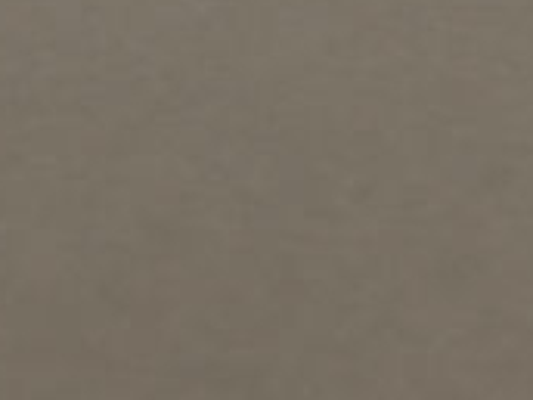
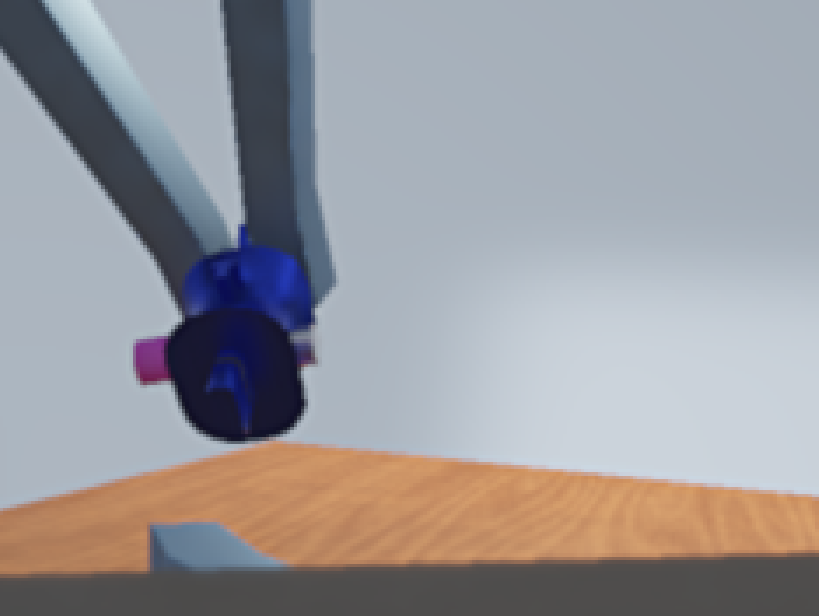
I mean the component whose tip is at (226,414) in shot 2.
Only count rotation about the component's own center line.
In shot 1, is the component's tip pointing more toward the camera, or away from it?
away

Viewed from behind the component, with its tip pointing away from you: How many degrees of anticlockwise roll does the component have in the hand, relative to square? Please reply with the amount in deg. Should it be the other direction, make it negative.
10.7

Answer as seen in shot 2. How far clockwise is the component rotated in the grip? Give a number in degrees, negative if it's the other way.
10.7

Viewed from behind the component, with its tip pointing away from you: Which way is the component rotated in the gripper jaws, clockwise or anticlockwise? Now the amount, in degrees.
anticlockwise, 10.7 degrees
